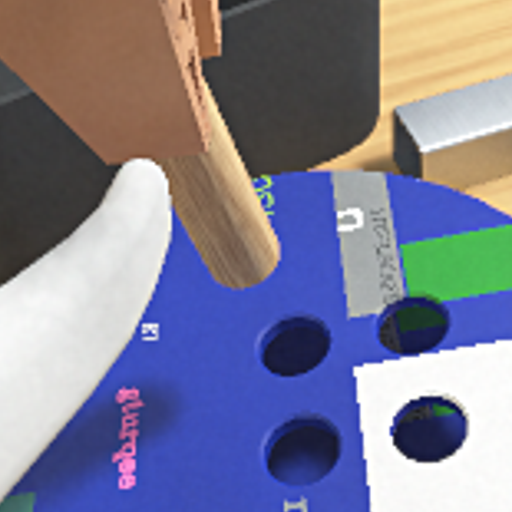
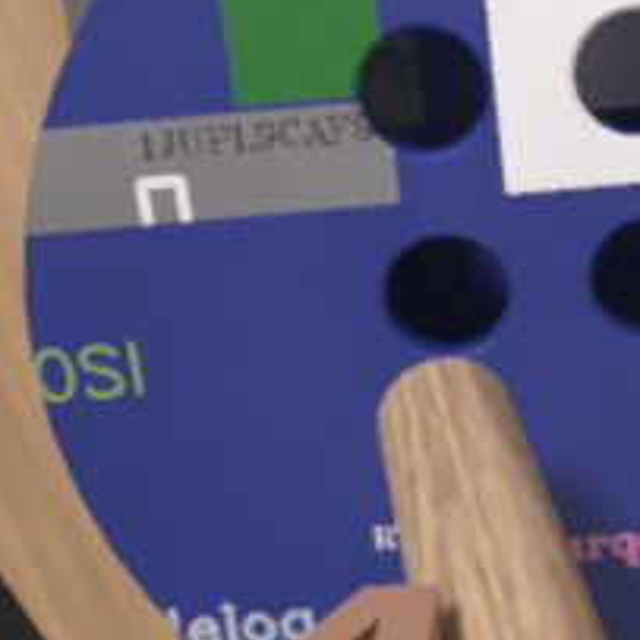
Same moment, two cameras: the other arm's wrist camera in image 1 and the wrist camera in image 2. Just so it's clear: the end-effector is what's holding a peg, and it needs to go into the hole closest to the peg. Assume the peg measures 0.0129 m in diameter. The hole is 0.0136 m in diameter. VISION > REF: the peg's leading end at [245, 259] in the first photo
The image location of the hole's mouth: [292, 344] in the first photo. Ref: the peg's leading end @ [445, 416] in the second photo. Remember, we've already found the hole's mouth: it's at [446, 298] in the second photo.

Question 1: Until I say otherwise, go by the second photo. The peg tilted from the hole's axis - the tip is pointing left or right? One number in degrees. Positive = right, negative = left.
-10
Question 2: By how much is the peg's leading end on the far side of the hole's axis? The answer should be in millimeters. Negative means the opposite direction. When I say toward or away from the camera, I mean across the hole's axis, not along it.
2
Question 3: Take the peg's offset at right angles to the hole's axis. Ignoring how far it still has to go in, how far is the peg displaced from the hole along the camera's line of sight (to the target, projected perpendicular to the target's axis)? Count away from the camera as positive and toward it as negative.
+2 mm
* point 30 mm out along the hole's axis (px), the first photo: [257, 242]
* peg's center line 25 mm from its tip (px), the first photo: [205, 180]
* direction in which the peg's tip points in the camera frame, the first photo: [0.21, 0.56, 0.80]
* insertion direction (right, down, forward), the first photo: [0.20, 0.69, 0.69]
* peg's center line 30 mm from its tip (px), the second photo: [489, 567]
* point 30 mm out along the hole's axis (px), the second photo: [426, 401]
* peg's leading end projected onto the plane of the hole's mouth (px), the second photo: [460, 320]
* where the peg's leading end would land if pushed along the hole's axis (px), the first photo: [279, 352]
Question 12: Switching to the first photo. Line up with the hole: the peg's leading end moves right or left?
right
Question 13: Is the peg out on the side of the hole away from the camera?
No
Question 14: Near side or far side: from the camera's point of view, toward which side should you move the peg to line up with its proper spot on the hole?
Far side
